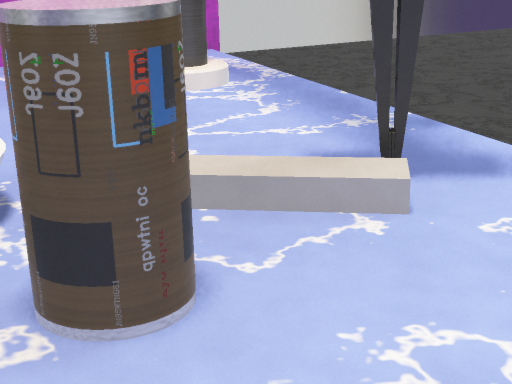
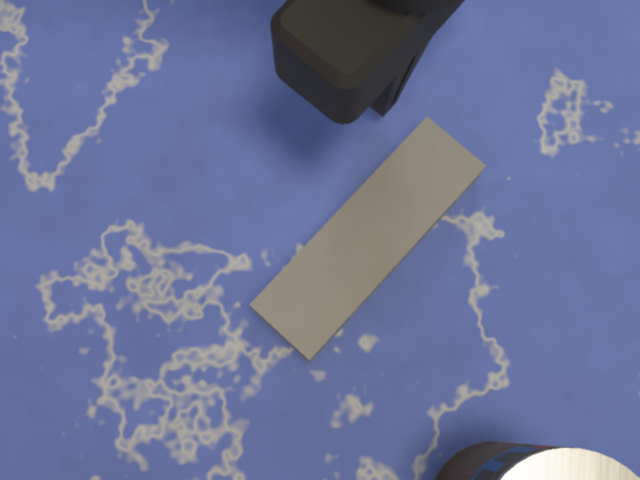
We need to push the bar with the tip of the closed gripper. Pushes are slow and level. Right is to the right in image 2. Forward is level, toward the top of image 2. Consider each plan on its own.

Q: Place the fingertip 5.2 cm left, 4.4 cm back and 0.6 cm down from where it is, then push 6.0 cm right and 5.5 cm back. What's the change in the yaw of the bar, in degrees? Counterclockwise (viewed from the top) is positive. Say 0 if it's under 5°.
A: 33

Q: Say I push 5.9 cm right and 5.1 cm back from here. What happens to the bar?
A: It slides, and turns clockwise by about 35° (seen from above).

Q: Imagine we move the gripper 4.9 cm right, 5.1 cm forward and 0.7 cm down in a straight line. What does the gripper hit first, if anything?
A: Nothing

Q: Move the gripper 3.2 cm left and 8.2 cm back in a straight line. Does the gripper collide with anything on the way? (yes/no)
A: yes

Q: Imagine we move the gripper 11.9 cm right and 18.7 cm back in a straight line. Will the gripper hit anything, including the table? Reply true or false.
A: true

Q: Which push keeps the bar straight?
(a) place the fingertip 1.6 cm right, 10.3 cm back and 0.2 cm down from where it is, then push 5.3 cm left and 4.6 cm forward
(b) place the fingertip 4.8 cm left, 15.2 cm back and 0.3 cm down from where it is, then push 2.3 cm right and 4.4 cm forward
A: (b)

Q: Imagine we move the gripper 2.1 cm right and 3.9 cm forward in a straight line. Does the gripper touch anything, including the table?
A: No.

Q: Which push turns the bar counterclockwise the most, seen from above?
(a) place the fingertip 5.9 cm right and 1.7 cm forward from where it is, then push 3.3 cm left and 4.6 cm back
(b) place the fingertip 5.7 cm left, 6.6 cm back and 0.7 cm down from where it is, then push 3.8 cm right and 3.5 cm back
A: (b)

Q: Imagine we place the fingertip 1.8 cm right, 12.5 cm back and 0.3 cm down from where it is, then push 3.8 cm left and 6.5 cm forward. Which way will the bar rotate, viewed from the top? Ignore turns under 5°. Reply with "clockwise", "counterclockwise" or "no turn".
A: clockwise

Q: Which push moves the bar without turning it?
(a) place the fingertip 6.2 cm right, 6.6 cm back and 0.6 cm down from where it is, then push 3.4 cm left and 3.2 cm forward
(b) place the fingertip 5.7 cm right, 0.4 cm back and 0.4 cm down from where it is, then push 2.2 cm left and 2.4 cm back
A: (b)
